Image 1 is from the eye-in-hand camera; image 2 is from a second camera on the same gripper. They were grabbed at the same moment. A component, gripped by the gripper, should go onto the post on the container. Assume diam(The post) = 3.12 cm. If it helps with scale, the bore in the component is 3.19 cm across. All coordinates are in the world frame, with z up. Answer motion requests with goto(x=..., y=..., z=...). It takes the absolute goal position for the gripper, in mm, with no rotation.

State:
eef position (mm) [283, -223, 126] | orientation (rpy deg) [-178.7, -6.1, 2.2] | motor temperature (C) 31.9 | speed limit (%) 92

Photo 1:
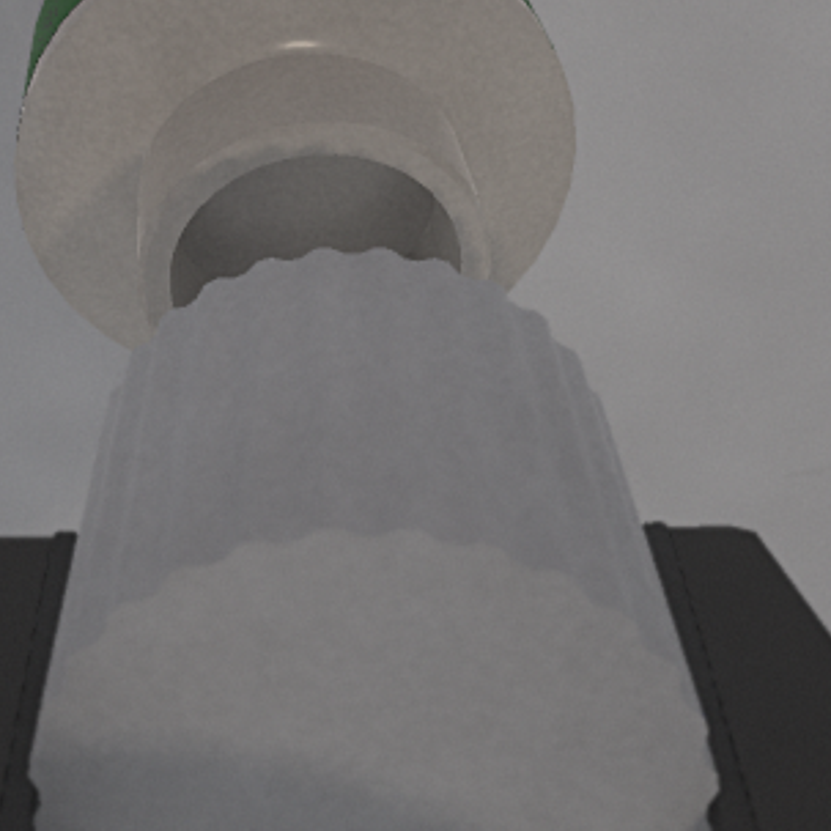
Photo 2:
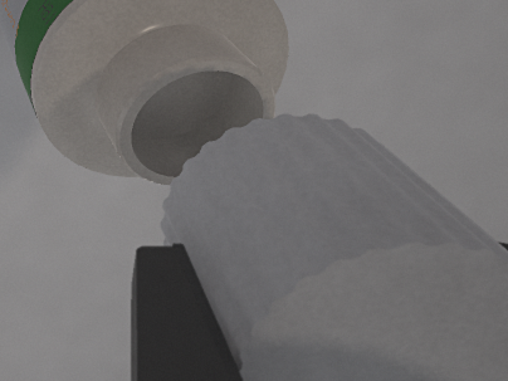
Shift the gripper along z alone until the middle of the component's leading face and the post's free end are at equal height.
goto(x=283, y=-223, z=103)
